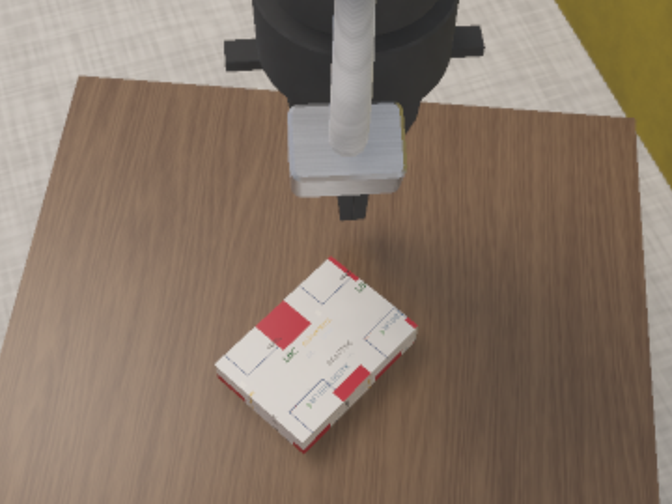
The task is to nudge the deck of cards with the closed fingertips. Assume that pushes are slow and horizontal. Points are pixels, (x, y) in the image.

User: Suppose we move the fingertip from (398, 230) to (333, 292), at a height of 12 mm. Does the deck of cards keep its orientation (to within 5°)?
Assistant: No
